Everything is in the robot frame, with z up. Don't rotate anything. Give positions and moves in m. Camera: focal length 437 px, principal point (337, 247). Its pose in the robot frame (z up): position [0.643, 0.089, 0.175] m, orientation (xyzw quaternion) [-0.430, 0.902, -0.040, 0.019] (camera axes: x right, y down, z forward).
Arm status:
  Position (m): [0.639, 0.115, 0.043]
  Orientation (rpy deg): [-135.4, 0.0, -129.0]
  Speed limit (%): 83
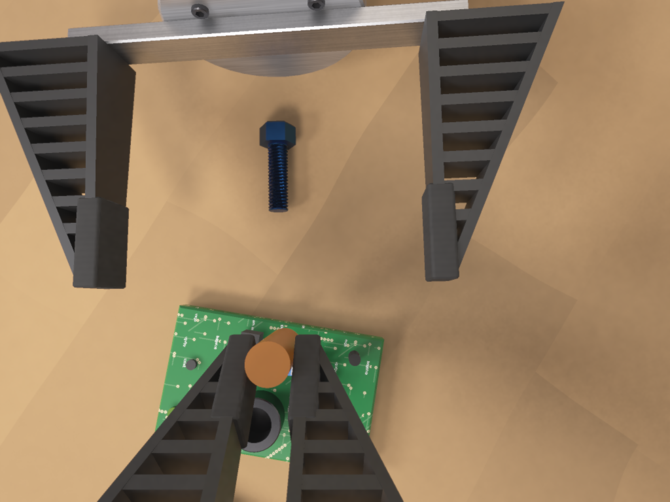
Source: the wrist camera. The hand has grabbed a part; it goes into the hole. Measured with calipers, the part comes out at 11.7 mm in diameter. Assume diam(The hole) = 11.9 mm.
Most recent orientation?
[-135.4, 0.0, -129.0]

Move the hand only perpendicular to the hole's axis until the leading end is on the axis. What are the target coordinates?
[0.624, 0.141, 0.043]

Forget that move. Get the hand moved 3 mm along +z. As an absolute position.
[0.639, 0.115, 0.046]
